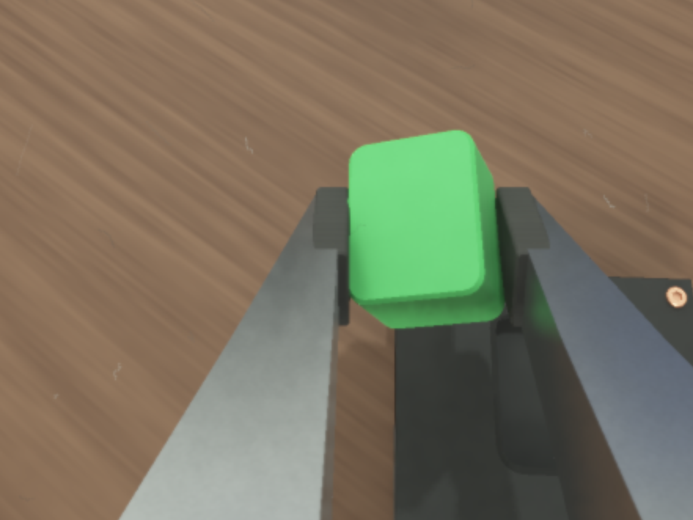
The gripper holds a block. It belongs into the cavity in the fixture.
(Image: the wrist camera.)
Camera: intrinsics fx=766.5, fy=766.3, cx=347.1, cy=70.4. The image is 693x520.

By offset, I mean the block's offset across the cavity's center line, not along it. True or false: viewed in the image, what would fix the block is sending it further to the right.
True

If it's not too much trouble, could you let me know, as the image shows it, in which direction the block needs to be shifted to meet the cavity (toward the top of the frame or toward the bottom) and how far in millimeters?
Toward the bottom of the frame, 26.4 mm

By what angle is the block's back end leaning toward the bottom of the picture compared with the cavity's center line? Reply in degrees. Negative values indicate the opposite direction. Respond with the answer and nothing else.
-3

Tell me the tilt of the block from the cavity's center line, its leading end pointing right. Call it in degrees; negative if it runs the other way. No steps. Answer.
20

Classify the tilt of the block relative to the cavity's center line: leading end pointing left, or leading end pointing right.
right

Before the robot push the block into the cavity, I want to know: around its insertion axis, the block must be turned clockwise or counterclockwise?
Clockwise

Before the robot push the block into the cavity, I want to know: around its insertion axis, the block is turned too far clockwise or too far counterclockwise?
Too far counterclockwise
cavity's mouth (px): [558, 386]
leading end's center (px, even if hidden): [437, 245]
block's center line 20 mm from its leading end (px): [413, 216]
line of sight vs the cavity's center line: 15°
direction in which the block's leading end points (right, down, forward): [0.36, 0.51, 0.78]
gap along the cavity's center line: 39.9 mm
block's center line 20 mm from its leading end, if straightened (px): [445, 218]
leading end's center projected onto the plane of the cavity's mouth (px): [426, 288]
